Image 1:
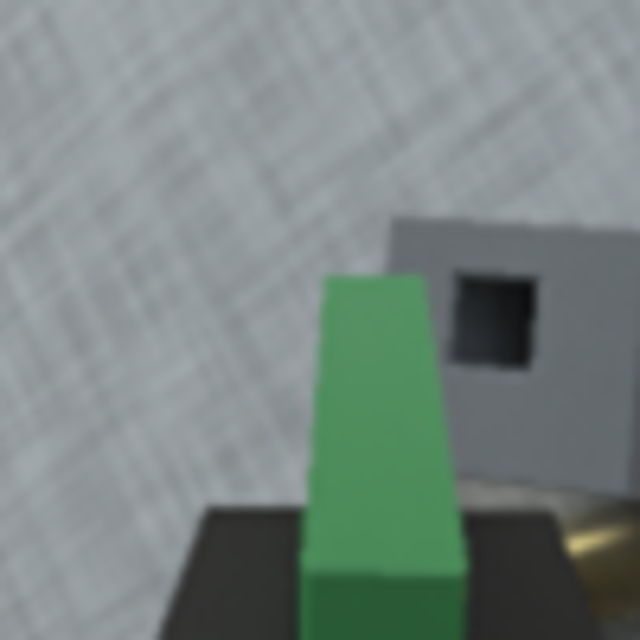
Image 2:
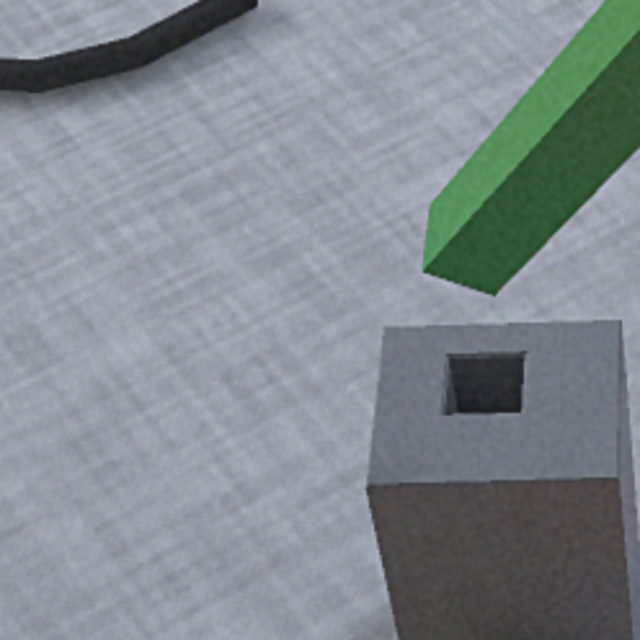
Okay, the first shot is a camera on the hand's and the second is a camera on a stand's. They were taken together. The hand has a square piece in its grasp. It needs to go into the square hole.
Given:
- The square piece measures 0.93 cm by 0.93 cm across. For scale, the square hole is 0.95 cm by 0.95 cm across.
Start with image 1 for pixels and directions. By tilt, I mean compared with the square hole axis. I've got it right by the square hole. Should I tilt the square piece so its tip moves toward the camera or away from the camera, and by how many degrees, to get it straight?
Tip toward the camera, 33°
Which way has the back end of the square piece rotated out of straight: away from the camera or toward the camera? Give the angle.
Toward the camera, 33°
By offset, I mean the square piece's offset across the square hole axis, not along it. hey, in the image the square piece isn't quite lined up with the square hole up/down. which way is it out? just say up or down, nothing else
down
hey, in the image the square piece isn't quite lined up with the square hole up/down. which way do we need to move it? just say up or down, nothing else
up
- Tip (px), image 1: [372, 322]
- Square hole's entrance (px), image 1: [492, 323]
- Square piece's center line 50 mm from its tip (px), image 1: [377, 487]
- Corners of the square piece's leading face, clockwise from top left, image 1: [323, 273], [423, 275], [421, 371], [322, 370]
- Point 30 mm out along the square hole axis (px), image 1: [339, 309]
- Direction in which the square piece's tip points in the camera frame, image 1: [0.02, -0.32, 0.95]
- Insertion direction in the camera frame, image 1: [0.53, -0.04, 0.84]
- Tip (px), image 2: [460, 251]
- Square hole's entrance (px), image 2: [484, 383]
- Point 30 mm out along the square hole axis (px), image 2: [458, 203]
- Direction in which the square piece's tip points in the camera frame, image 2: [-0.48, 0.38, 0.79]
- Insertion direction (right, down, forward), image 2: [0.05, 0.65, 0.76]
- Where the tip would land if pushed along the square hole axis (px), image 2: [481, 388]
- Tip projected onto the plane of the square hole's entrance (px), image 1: [488, 332]
